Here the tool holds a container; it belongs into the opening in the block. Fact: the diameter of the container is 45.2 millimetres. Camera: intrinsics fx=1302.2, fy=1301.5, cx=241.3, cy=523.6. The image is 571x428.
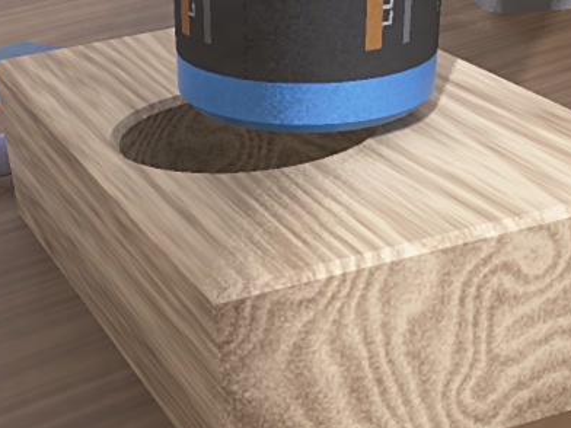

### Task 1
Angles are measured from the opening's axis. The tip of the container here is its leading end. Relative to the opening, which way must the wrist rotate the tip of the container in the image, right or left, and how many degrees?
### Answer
Right, 3.9 degrees
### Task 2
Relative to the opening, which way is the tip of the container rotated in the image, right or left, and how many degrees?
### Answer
Left, 3.9 degrees
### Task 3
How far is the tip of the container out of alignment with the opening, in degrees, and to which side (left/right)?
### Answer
3.9 degrees, left
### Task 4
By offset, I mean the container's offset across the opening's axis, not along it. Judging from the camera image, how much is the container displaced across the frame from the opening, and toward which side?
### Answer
11 mm toward the right
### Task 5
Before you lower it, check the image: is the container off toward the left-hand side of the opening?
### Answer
No
